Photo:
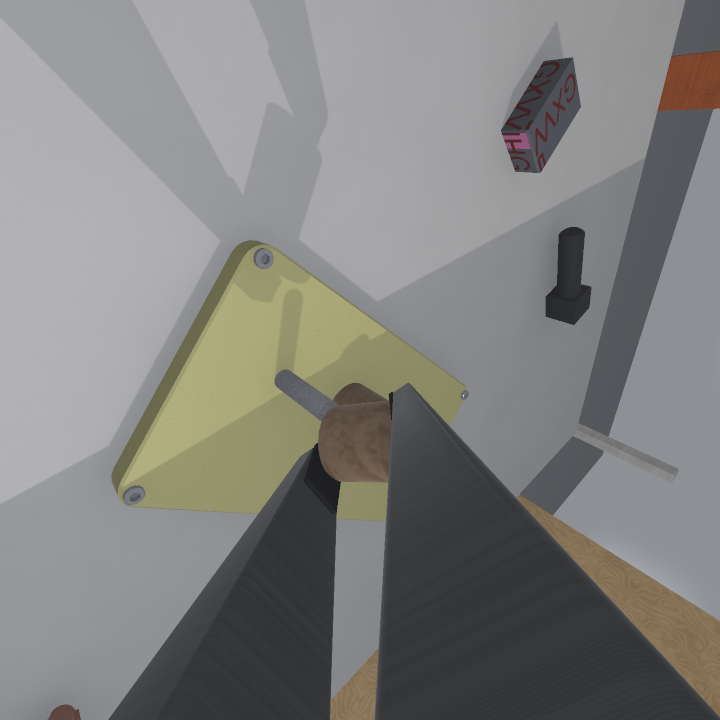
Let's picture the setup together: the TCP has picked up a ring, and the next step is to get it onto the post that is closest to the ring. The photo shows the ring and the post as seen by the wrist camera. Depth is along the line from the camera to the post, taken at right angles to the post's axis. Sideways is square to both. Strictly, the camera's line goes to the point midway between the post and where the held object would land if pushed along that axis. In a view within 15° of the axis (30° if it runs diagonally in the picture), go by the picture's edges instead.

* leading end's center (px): [340, 443]
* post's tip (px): [328, 412]
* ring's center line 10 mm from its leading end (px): [367, 441]
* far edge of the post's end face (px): [334, 416]
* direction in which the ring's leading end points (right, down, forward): [-0.85, 0.13, 0.51]
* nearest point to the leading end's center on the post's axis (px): [355, 431]
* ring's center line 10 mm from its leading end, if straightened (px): [361, 459]
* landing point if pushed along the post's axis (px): [314, 422]

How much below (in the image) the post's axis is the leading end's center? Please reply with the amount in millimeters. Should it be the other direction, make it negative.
+5.7

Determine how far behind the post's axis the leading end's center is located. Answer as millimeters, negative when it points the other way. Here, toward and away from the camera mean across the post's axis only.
-2.8
